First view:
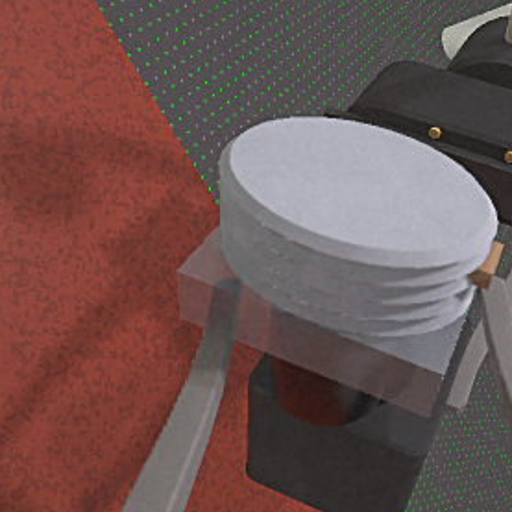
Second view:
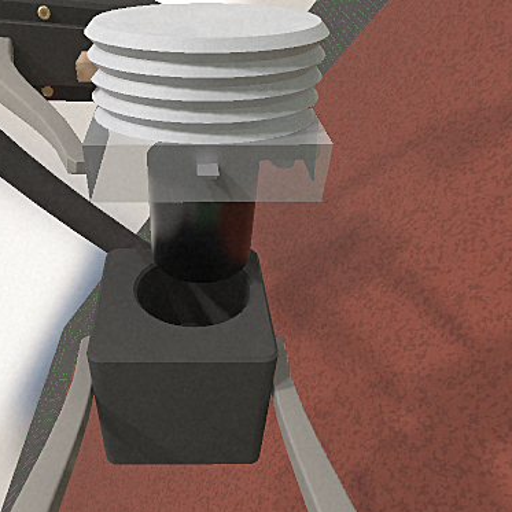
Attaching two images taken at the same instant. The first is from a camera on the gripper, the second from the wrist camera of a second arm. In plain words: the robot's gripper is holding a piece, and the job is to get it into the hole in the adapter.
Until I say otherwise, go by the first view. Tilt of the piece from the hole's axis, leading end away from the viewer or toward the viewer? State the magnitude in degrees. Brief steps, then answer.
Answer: Leading end at [326, 378]
50 mm back along its center line: [348, 237]
If it were straight, that would be at [348, 238]
The difference has a component of 0.5 px away from the viewer
At about 3.04 px/mm, that's 0.5 / 3.04 = 0.2 mm
Its rear end leans asin(0.2 / 50) = 0° that way
Answer: 0°
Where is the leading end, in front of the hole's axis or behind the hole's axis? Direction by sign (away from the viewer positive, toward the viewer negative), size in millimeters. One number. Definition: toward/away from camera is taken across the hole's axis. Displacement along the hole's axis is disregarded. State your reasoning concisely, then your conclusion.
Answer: The first view: leading end at [326, 378], hole at [351, 353]
The second view: leading end at [200, 255], hole at [193, 286]
Let g be the gap along the axis, d the offset away from the first view's camera, and s the offset to the right in the first view
s ≈ -5.7 mm
In the first view it looks -7.6 mm out along the axis: 0.63 g + 0.77 d + 0.02 s = -7.6
In the second view it looks 10.3 mm out along the axis: 0.8 g - 0.58 d - 0.17 s = 10.3
Solving: g = 2.9 mm, d = -12.1 mm
Answer: -12.1
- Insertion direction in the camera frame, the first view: [-0.12, 0.71, 0.69]
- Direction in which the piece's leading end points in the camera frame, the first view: [-0.13, 0.71, 0.69]
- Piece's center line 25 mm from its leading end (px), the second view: [202, 183]
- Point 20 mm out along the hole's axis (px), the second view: [194, 230]
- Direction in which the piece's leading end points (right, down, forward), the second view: [0.00, 0.74, 0.67]
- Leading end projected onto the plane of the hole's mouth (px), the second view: [200, 262]
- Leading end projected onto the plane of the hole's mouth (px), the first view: [325, 384]
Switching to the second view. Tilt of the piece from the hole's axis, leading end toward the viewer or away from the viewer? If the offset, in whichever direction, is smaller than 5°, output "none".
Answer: none
